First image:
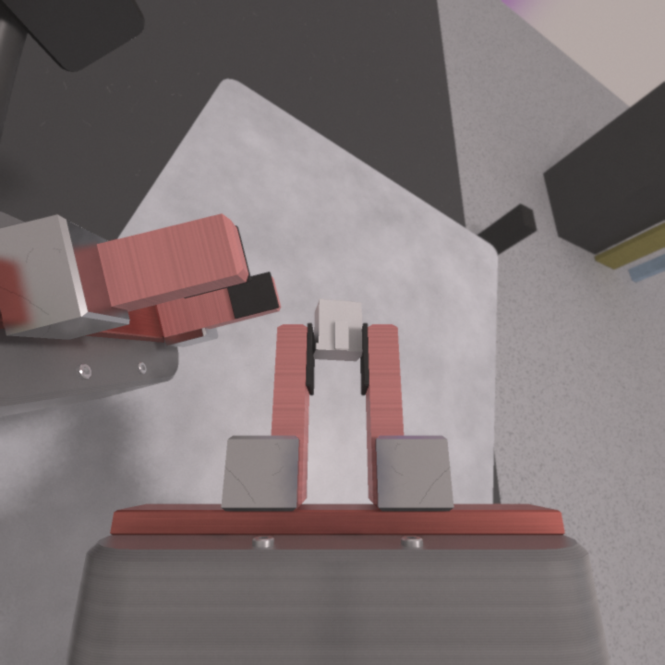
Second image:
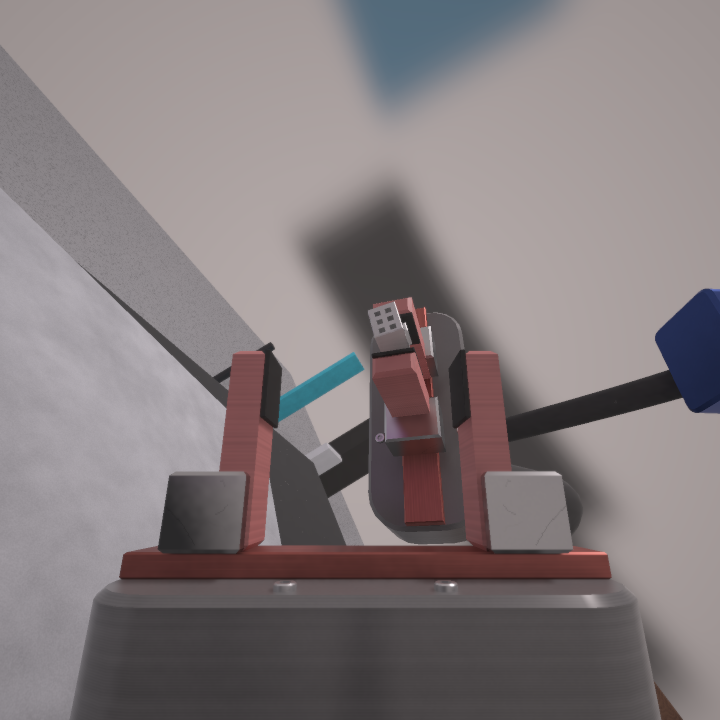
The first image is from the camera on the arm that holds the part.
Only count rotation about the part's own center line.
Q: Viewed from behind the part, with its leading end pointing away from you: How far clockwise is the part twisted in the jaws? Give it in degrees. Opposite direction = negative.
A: 12
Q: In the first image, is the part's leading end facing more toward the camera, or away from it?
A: away
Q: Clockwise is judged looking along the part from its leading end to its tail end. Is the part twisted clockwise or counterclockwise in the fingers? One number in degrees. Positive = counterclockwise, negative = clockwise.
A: 12
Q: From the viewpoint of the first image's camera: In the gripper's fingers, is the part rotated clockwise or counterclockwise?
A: clockwise
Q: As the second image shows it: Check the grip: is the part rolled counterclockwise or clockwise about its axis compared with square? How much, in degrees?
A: 12 degrees counterclockwise
